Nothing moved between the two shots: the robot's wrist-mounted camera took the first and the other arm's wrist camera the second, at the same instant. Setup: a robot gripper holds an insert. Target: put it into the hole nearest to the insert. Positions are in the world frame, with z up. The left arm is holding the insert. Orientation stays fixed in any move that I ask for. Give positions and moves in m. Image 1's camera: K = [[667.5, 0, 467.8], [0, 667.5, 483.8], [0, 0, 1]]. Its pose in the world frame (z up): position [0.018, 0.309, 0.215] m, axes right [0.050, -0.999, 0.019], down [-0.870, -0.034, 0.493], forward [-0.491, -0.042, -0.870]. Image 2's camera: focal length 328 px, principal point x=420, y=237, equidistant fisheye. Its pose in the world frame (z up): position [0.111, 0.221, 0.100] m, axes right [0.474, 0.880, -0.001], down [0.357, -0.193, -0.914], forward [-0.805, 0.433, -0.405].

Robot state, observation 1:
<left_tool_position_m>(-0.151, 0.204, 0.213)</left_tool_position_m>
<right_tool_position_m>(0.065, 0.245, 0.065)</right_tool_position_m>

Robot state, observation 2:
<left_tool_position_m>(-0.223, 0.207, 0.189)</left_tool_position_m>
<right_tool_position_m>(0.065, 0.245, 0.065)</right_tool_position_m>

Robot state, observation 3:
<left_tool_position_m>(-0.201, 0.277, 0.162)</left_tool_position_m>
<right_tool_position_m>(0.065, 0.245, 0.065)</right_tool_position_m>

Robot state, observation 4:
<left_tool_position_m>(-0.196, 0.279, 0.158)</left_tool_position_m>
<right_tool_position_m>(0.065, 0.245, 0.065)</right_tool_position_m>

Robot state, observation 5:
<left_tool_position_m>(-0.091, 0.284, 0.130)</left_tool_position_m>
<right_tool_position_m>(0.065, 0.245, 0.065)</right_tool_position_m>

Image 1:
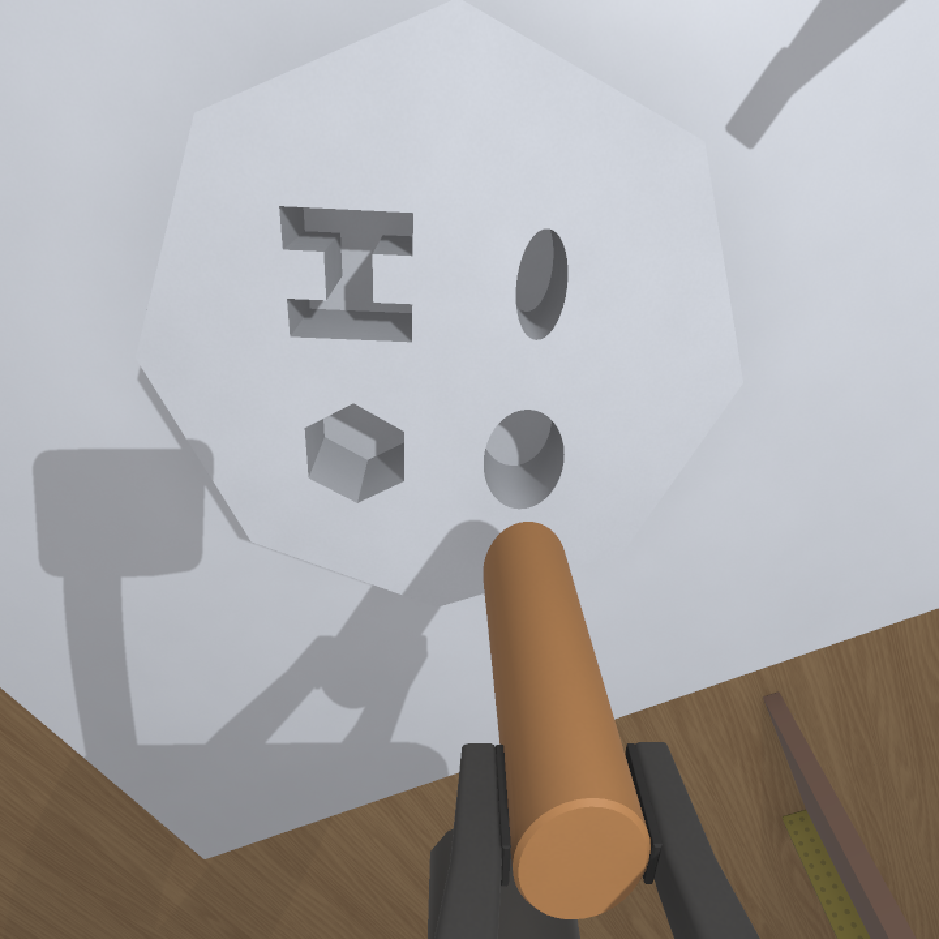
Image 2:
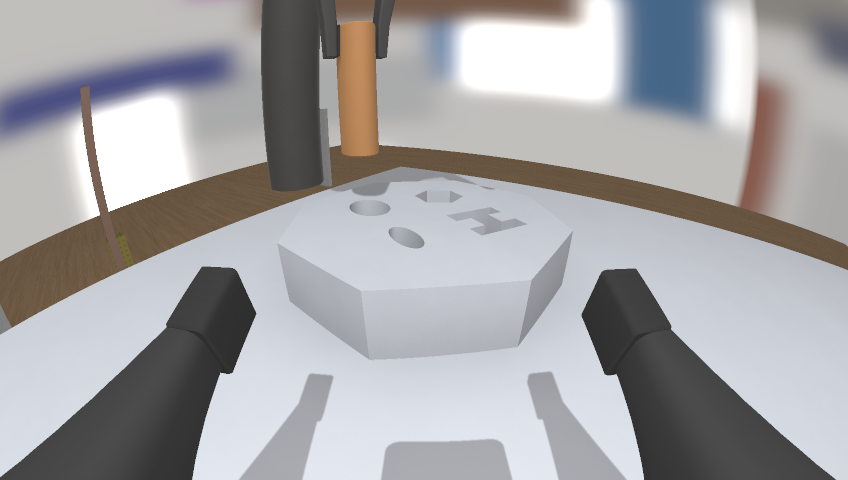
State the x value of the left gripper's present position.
-0.091
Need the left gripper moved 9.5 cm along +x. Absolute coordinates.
(0.004, 0.284, 0.130)
